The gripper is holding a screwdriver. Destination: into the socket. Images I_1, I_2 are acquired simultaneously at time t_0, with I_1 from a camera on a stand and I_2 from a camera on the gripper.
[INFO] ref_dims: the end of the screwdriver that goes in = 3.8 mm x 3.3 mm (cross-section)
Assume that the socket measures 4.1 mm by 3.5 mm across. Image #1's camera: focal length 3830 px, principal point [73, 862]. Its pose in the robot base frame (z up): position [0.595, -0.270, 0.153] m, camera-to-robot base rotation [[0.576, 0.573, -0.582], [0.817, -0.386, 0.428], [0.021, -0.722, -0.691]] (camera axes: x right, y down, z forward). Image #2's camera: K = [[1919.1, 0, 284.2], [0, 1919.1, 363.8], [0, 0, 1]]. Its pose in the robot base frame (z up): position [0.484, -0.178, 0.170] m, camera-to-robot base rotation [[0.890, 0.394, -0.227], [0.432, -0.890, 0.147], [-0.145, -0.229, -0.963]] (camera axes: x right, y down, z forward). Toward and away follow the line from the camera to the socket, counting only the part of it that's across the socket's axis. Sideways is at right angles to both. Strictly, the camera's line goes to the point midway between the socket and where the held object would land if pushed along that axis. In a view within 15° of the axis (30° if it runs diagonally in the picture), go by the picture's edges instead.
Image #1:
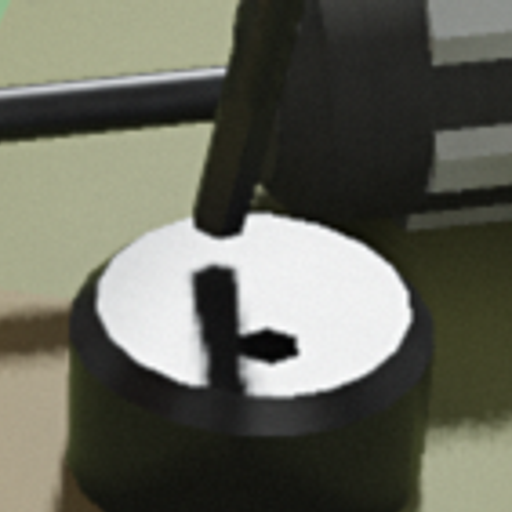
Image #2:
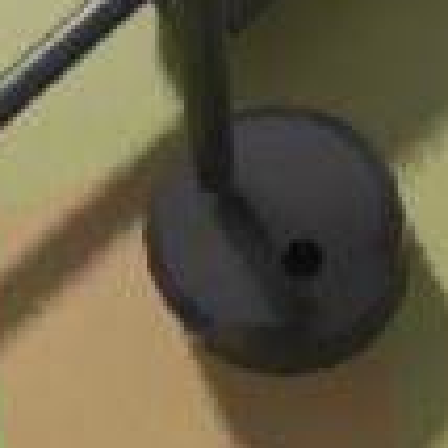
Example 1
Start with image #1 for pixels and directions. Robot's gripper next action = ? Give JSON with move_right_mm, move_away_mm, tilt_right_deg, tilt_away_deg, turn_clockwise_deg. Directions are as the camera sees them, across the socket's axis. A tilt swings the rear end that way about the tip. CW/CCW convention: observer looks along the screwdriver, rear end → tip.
{"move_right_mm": 3.8, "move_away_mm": -9.7, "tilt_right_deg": -10, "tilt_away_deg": -1, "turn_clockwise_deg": 0}
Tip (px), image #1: [216, 227]
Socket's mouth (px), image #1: [269, 346]
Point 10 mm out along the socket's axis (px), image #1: [278, 211]
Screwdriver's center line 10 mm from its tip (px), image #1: [251, 94]
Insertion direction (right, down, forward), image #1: [-0.02, 0.72, 0.69]
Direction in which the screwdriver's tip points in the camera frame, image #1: [-0.19, 0.71, 0.68]
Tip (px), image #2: [213, 176]
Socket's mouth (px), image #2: [302, 258]
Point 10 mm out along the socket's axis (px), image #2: [286, 224]
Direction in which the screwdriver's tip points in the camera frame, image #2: [0.00, 0.31, 0.95]
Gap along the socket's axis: 2.1 mm
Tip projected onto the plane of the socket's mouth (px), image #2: [218, 184]
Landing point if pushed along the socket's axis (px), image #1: [215, 253]
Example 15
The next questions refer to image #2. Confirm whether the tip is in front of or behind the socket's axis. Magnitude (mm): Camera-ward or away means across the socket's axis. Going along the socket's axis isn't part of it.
Behind, 9.8 mm
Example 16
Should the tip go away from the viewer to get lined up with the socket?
No
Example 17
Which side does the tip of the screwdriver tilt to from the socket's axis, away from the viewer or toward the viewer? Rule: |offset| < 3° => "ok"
ok
